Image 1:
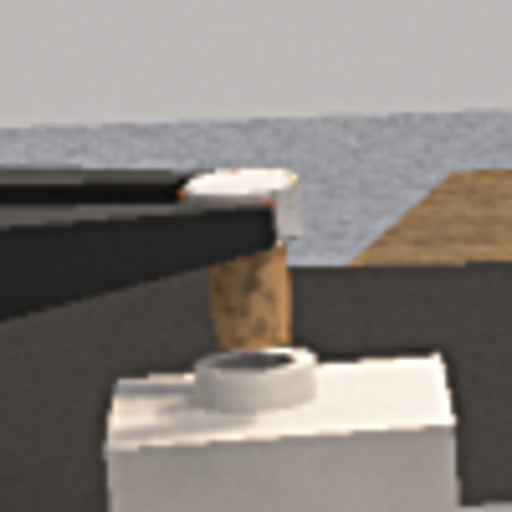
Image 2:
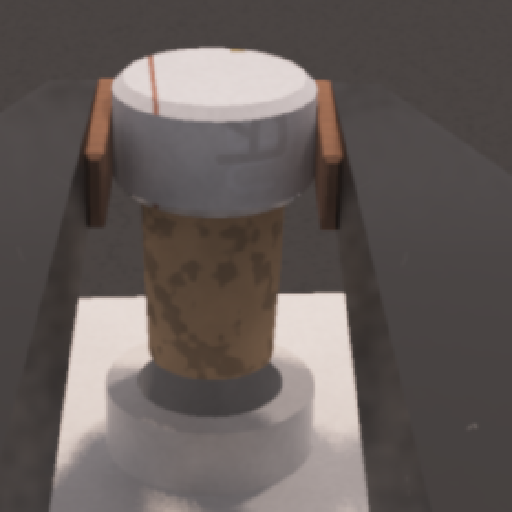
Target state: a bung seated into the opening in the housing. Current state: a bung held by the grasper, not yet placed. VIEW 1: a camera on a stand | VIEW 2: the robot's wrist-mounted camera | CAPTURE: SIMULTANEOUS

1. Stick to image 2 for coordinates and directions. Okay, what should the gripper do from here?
It's lined up and straight, so guide it straight in.
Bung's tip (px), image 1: (253, 342)
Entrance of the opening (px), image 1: (253, 362)
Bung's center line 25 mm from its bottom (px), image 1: (241, 190)
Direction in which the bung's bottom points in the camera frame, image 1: [0.08, 0.97, 0.25]
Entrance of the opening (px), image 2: (209, 380)
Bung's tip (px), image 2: (211, 349)
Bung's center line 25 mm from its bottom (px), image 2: (214, 97)
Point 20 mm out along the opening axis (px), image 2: (212, 184)
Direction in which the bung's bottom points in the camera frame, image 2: [-0.01, 0.93, 0.36]
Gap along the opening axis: 3 mm
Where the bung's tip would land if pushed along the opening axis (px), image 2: (210, 379)
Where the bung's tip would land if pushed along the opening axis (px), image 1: (255, 362)
